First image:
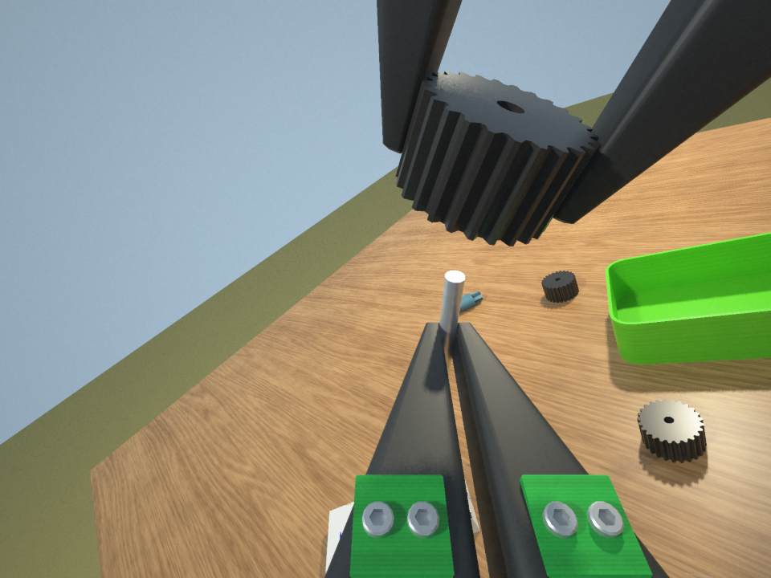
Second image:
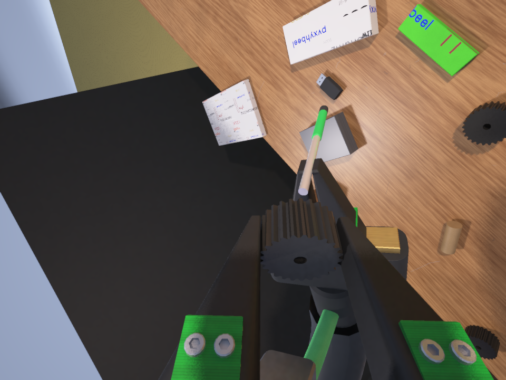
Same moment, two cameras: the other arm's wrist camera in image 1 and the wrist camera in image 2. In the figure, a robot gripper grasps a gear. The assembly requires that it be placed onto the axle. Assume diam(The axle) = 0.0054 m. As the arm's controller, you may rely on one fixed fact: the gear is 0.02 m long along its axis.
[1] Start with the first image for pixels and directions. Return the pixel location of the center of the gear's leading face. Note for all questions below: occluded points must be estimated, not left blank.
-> (471, 196)

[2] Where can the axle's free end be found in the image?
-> (455, 276)

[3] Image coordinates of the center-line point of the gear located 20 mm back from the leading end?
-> (510, 108)

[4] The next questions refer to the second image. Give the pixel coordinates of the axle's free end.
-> (303, 191)

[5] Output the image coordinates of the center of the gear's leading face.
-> (297, 224)

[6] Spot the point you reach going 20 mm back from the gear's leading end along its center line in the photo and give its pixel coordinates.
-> (300, 259)

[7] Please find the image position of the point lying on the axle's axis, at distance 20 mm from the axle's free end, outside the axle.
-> (296, 217)

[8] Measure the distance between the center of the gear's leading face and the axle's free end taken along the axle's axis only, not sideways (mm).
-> 23.8 mm

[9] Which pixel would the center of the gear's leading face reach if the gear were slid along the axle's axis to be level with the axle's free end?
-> (304, 192)

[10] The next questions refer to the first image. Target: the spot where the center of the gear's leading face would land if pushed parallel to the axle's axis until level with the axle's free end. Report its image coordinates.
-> (458, 278)

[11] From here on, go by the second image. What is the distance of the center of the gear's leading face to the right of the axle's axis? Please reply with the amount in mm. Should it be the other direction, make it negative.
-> 1.1

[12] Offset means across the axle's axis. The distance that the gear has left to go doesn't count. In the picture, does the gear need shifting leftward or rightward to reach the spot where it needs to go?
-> It needs shifting leftward.

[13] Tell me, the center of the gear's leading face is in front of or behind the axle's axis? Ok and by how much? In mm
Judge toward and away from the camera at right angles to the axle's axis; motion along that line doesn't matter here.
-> Behind, 0.3 mm

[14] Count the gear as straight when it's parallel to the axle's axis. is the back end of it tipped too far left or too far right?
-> right

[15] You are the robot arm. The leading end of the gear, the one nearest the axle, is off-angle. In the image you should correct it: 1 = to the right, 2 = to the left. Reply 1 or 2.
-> 1

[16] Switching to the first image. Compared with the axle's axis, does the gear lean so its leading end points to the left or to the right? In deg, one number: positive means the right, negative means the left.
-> -14.3
